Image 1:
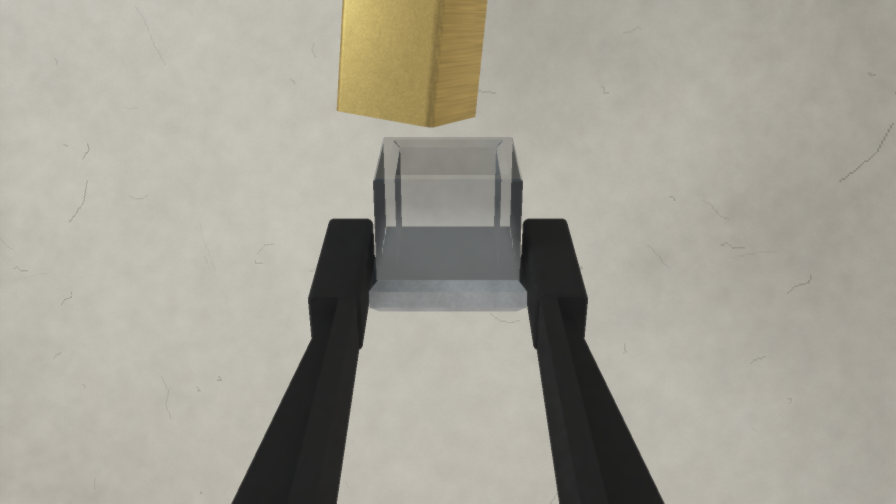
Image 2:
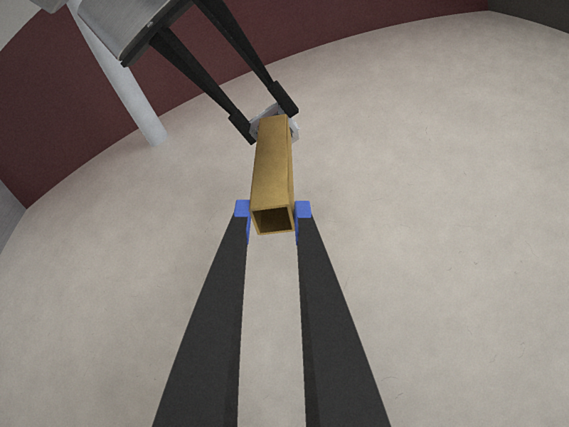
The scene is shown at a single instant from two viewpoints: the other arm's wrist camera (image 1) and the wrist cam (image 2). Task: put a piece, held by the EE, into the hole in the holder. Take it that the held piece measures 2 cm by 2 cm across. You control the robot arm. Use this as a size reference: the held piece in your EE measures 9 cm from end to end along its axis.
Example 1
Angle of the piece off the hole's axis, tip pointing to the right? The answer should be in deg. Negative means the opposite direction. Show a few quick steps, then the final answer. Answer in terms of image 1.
Tip at (407, 113)
10 mm back along its center line: (412, 59)
If it were straight, that would be at (406, 59)
The difference has a component of 5.3 px to the right
At about 5.47 px/mm, that's 5.3 / 5.47 = 1.0 mm
Its back end leans asin(1.0 / 10) = 6° that way, so its tip points to the left
Answer: -6

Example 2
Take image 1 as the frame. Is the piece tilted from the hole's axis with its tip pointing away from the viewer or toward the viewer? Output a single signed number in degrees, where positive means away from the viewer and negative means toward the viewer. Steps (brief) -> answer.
Tip at (407, 113)
10 mm back along its center line: (412, 59)
If it were straight, that would be at (406, 59)
The difference has a component of 1.2 px away from the viewer
At about 1.13 px/mm, that's 1.2 / 1.13 = 1.1 mm
Its back end leans asin(1.1 / 10) = 6° that way, so its tip points toward the viewer
Answer: -6

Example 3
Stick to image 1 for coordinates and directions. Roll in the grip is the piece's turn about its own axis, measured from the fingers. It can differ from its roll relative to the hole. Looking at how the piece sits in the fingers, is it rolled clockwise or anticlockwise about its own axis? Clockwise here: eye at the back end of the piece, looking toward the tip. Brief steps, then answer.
Across its tip, its midline runs from (362, 105) to (455, 121)
Square in the fingers, that would run from (368, 104) to (449, 122)
So it's rolled about 12° anticlockwise
Answer: Anticlockwise

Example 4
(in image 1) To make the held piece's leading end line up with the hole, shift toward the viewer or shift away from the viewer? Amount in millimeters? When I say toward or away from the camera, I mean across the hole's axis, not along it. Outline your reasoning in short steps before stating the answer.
Image 1: tip at (407, 113), hole at (448, 156)
Image 2: tip at (275, 127), hole at (274, 135)
Let g be the gap along the axis, d the offset away from image 1's camera, and s the offset to the right in image 1
s ≈ -7.7 mm
In image 1 it looks 8.0 mm out along the axis: 0.95 g + 0.31 d + 0.01 s = 8.0
In image 2 it looks 0.8 mm across the axis (right is positive): 0.64 d - 0.77 s = 0.8
Solving: g = 11.1 mm, d = -8.0 mm
Answer: Away, 8.0 mm

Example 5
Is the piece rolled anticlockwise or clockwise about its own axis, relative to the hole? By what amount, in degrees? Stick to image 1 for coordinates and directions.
Clockwise, 26°

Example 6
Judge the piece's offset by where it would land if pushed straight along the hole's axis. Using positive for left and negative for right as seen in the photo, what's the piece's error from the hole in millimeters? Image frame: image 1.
+7.7 mm

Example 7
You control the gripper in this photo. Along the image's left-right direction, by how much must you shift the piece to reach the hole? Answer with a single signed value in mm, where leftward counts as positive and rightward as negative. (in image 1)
-7.7 mm

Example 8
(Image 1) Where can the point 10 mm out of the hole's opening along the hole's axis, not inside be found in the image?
(448, 107)

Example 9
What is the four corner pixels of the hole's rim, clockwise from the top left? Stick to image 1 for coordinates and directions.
(399, 141), (496, 141), (501, 172), (394, 172)

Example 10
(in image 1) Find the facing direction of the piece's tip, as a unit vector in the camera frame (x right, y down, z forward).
[-0.09, 0.95, 0.31]

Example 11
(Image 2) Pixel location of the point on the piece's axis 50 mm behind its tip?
(274, 170)

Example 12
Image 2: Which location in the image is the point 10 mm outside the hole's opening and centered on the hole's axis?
(274, 141)

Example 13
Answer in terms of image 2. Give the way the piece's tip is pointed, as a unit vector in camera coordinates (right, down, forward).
[-0.01, -0.74, 0.67]

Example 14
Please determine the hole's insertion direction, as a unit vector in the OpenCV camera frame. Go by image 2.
[-0.03, -0.64, 0.77]

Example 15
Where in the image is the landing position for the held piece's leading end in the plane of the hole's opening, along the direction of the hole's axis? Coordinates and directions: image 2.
(275, 122)

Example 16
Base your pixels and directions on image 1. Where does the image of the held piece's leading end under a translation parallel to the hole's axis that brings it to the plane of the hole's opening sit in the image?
(408, 169)
